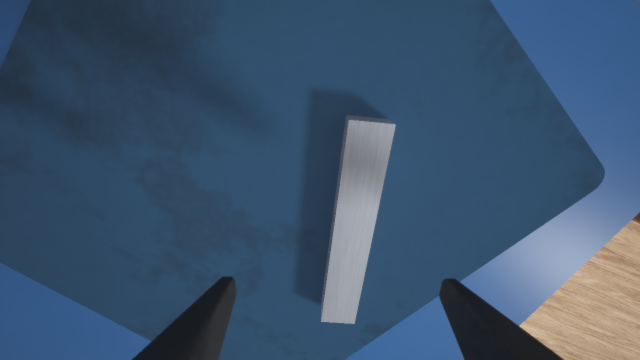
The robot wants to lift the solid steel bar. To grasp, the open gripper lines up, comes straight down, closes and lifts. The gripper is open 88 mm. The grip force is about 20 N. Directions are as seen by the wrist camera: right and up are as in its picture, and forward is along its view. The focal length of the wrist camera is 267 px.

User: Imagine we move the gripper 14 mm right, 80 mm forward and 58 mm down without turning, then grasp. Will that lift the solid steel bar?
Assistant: No.

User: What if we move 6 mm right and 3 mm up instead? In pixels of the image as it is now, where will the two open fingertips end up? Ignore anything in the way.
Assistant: (248, 278) and (453, 280)

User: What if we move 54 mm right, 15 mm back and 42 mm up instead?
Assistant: (367, 189) and (601, 193)
